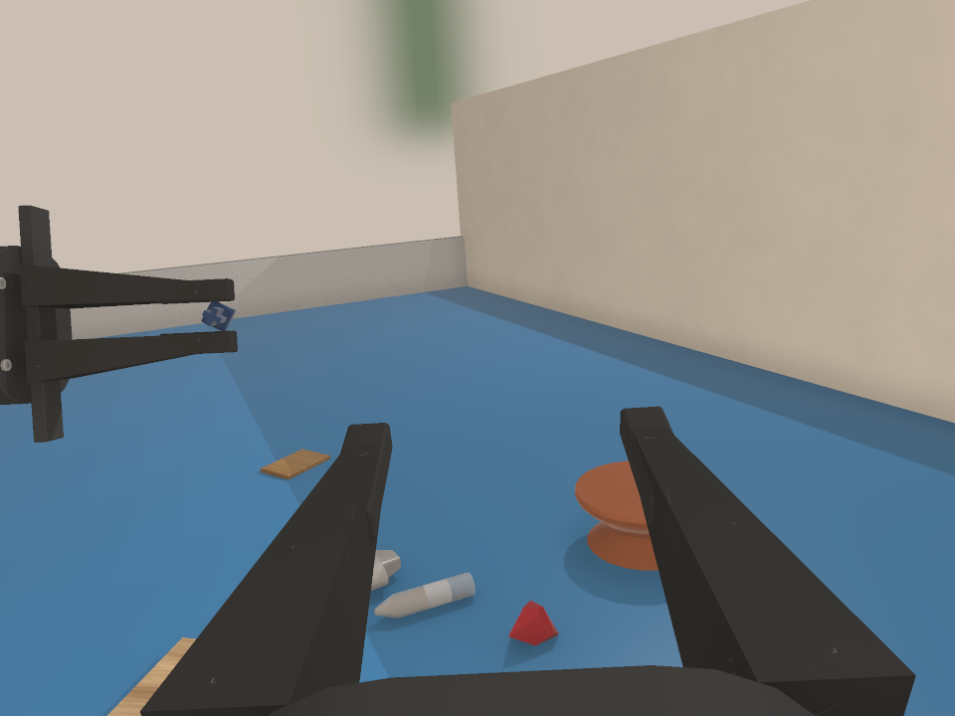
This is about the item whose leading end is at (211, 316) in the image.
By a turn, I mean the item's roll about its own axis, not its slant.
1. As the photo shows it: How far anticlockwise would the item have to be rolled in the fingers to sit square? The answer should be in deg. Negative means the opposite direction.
29
